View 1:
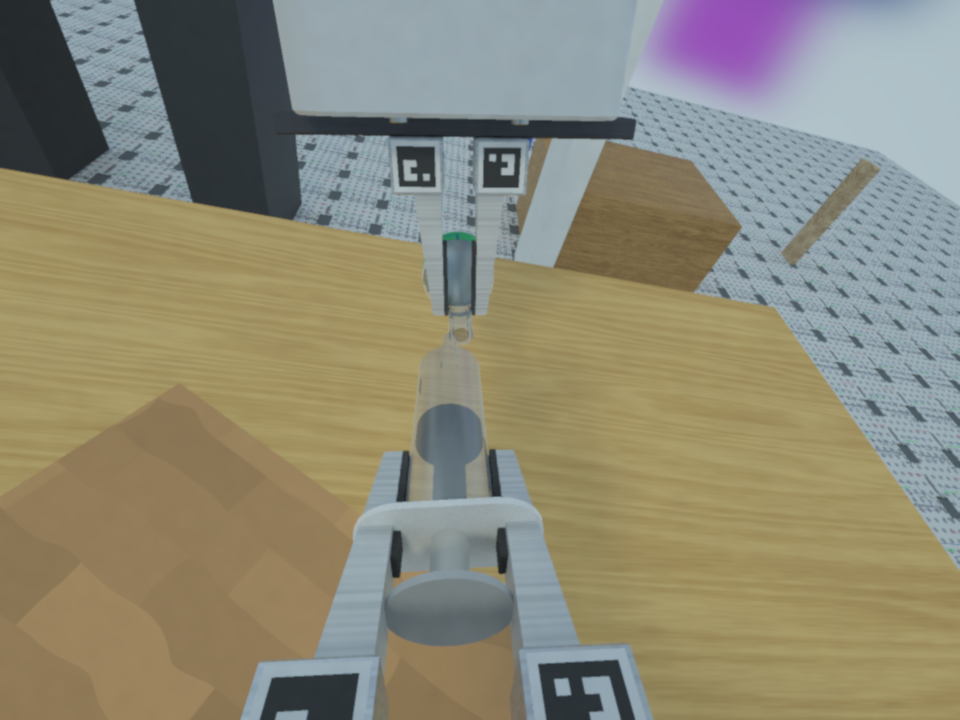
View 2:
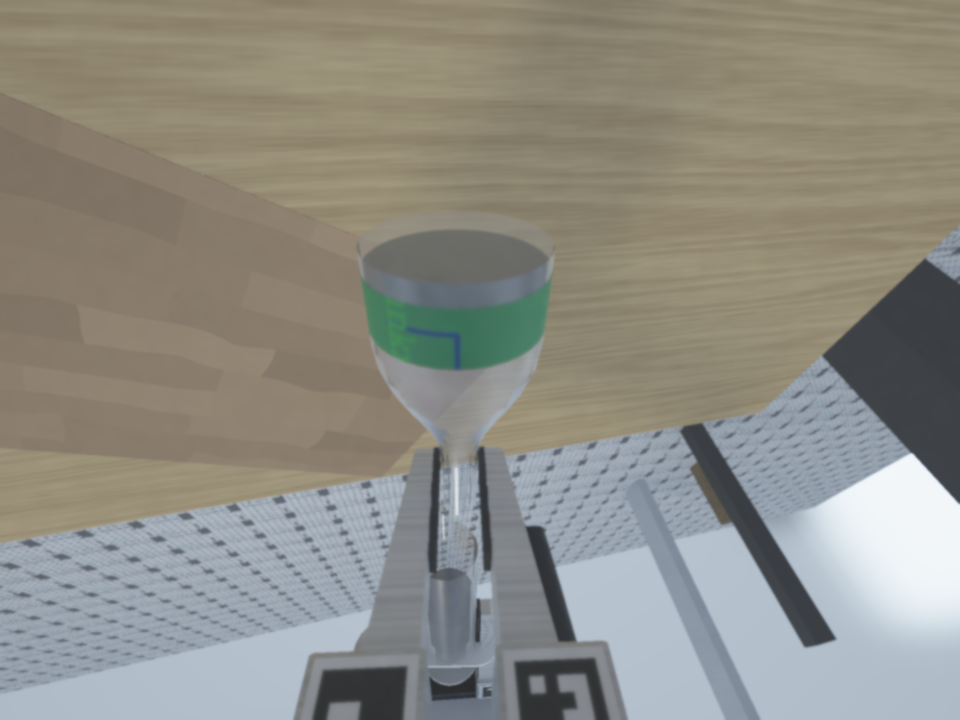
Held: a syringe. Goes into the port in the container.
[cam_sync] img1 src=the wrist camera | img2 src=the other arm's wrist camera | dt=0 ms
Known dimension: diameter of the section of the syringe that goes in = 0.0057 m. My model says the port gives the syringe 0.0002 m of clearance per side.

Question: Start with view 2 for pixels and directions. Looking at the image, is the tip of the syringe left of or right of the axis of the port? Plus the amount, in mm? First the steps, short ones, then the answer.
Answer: Tip at (444, 507), port at (459, 500)
Gap along the axis ≈ 2.6 mm
Pushed straight in, it lands at (444, 501)
Its miss has a component of 15.5 px left
Scale that way ≈ 3.65 px/mm
Offset = 15.5 / 3.65 = 4.2 mm
So: Left, 4.2 mm
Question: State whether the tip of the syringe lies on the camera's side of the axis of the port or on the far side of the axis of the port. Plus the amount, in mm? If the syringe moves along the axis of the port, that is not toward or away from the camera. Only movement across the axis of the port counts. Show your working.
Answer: View 2: tip at (444, 507), port at (459, 500)
View 1: tip at (449, 338), port at (460, 335)
Let g be the gap along the axis, d the offset away from view 2's camera, and s the offset to the right in view 2
s ≈ -4.3 mm
In view 2 it looks 1.7 mm out along the axis: 0.59 g - 0.81 d - 0.02 s = 1.7
In view 1 it looks 1.0 mm out along the axis: 0.5 g + 0.86 d + 0.06 s = 1.0
Solving: g = 2.6 mm, d = -0.1 mm
So: Camera's side, 0.1 mm
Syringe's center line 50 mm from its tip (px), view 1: (449, 433)
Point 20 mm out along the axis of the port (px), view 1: (462, 365)
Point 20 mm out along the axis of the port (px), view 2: (460, 541)
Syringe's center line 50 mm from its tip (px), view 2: (448, 595)
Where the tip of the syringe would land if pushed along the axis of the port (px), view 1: (449, 334)
